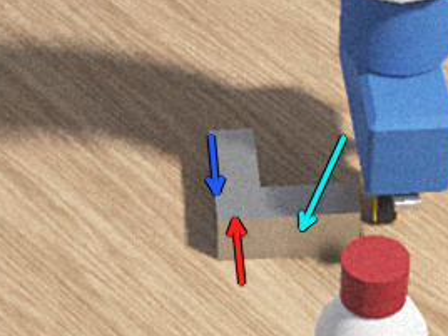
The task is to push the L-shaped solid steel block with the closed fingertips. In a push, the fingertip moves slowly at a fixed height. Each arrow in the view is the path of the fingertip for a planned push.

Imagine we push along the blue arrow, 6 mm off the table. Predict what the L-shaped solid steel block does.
It slides, and turns counterclockwise by about 15° (seen from above).
